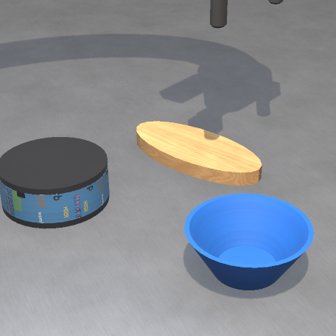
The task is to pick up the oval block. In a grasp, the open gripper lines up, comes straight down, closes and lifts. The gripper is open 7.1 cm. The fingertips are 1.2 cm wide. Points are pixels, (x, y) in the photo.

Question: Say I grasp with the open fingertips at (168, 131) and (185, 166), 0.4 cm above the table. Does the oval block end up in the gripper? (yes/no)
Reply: no
